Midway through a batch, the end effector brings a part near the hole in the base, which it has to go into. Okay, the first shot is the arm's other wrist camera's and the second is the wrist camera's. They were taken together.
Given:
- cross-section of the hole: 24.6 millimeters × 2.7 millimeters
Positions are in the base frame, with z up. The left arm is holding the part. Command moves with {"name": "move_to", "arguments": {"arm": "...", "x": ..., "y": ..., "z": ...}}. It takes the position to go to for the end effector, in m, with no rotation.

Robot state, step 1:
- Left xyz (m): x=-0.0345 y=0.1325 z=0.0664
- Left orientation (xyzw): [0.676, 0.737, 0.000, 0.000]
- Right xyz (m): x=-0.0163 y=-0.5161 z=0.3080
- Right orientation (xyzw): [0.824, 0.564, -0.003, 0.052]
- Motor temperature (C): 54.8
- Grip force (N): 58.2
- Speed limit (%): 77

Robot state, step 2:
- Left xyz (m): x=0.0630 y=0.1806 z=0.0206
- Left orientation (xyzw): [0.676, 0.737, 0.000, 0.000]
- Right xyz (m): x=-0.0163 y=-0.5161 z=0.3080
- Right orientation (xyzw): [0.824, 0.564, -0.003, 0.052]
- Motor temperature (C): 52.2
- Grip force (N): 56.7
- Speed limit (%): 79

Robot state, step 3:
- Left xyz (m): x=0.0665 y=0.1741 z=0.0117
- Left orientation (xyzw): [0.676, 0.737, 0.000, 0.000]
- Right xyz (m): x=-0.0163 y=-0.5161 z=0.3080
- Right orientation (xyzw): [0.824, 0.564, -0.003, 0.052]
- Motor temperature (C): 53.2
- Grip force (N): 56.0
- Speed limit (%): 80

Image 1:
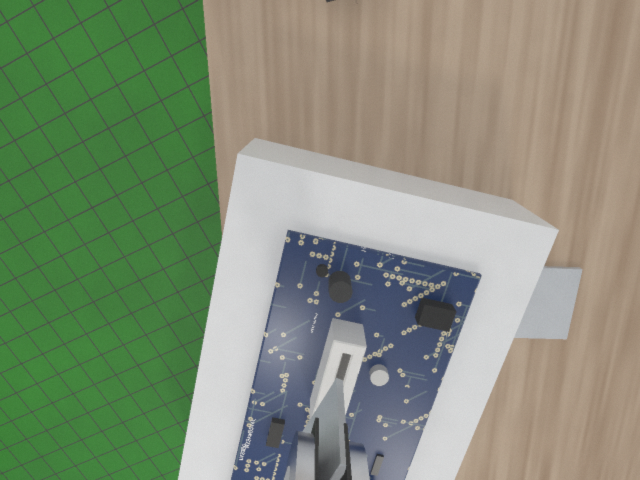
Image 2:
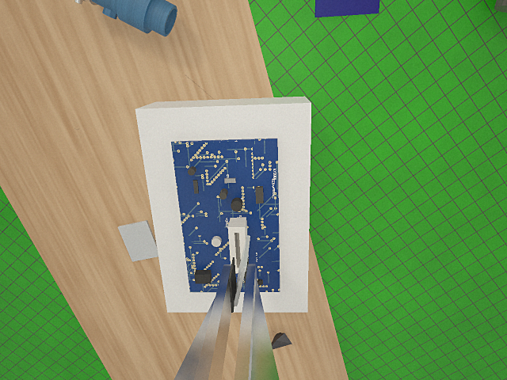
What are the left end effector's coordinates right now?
x=0.0665 y=0.1741 z=0.0117

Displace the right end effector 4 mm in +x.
{"name": "move_to", "arguments": {"arm": "right", "x": -0.0123, "y": -0.5161, "z": 0.3080}}
